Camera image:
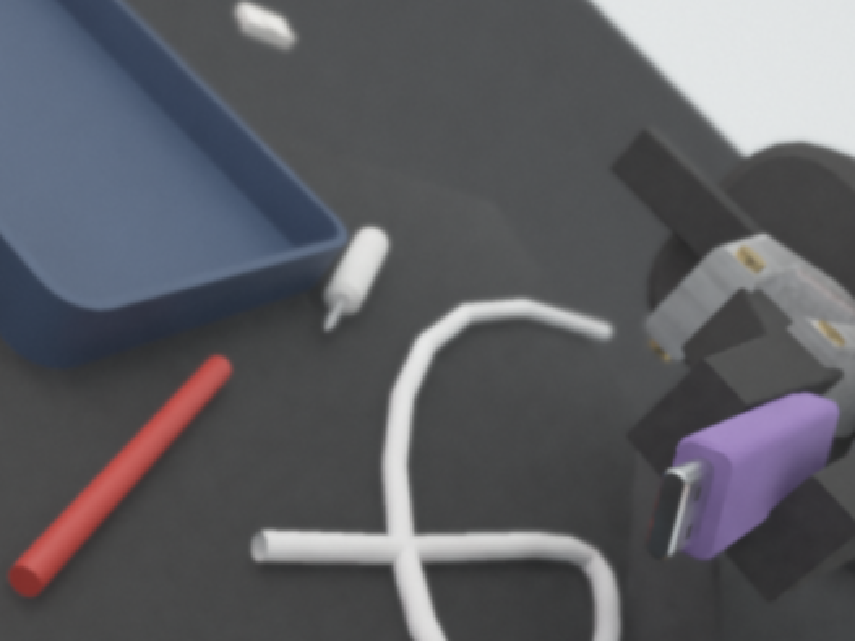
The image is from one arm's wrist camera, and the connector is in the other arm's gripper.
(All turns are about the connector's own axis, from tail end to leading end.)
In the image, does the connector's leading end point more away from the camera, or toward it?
toward

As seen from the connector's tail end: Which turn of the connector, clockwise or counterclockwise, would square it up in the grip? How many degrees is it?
30.6° counterclockwise

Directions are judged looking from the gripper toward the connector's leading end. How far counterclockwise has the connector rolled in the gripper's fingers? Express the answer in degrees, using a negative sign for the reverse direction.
-30.6
